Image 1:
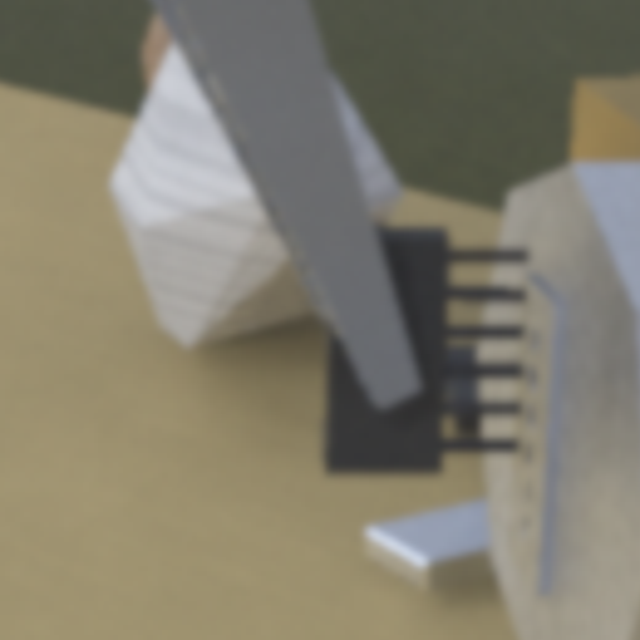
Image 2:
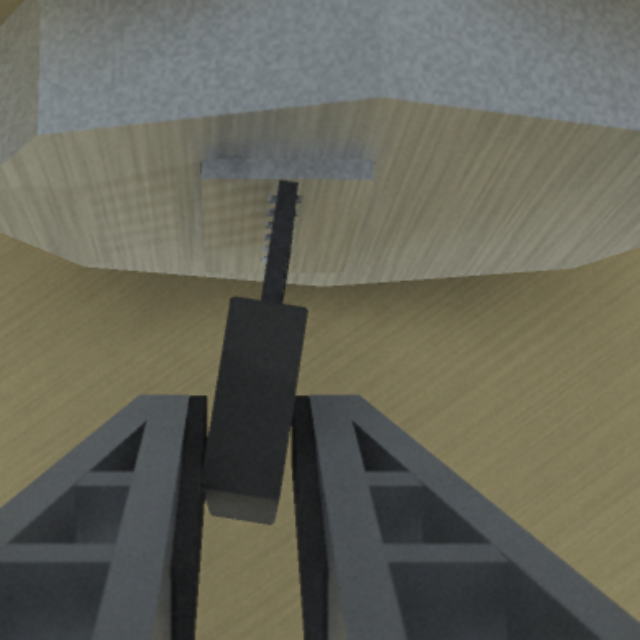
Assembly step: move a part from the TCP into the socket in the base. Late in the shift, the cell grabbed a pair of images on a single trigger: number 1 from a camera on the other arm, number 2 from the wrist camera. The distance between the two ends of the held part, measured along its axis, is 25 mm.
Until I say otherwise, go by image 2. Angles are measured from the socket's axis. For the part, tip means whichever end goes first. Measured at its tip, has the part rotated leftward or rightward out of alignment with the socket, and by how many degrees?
Rightward, 8.9°
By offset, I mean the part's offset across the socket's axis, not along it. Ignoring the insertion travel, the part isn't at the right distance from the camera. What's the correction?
Move it farther from the camera.
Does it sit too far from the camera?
No.
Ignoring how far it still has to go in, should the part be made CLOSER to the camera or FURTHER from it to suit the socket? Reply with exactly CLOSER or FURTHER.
FURTHER
